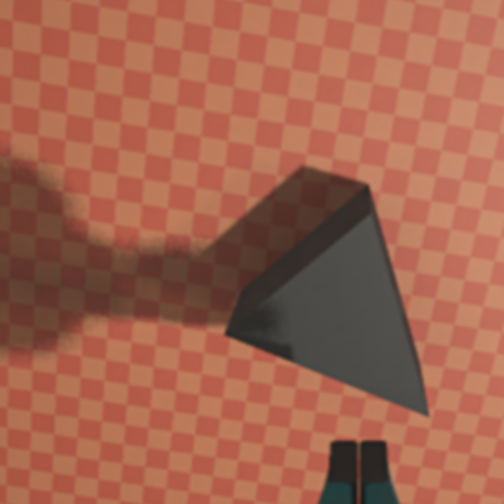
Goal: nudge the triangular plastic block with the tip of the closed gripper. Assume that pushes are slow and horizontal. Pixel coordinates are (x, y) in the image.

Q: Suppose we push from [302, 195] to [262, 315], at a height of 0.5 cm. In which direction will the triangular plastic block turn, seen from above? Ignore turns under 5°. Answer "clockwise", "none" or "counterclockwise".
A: counterclockwise
